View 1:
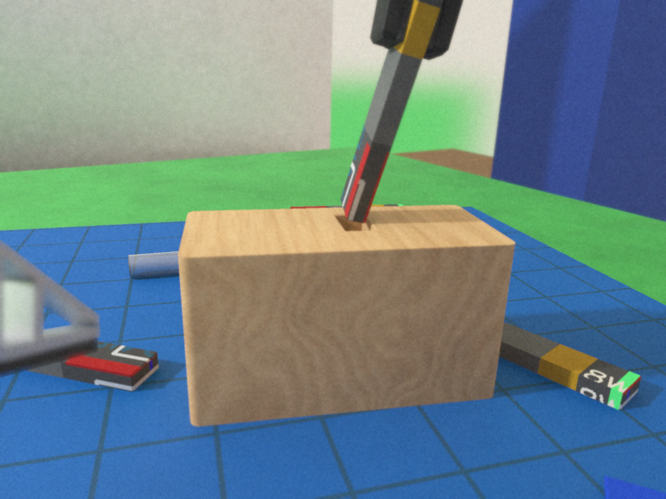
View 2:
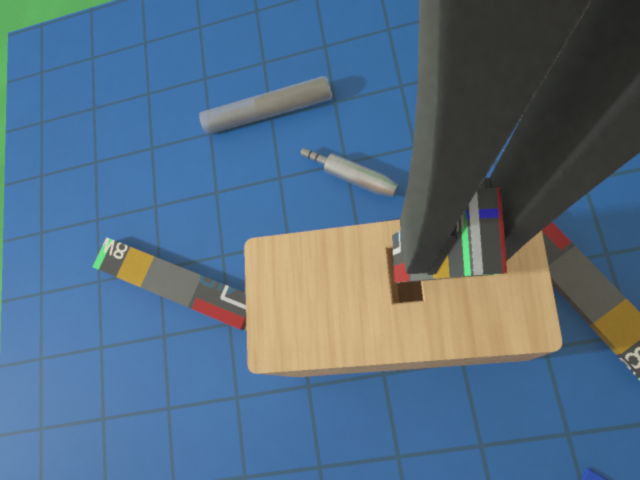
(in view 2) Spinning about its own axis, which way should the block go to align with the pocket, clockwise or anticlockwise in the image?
It should go anticlockwise.

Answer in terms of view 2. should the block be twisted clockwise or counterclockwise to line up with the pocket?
counterclockwise

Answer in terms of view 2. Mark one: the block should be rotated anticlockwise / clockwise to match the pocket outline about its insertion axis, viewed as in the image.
anticlockwise

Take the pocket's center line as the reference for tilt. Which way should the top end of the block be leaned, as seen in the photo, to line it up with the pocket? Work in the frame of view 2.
Left

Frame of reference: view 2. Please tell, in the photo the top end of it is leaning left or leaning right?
right

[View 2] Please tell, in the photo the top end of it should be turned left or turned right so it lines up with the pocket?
left

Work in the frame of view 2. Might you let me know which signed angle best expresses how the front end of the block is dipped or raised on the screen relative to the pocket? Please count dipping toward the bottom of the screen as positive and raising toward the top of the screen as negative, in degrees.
-10.0°

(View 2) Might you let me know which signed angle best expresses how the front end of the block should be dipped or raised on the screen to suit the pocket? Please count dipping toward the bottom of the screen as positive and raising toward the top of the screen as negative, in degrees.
+10.0°

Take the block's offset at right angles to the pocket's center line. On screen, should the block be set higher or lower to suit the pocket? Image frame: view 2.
lower
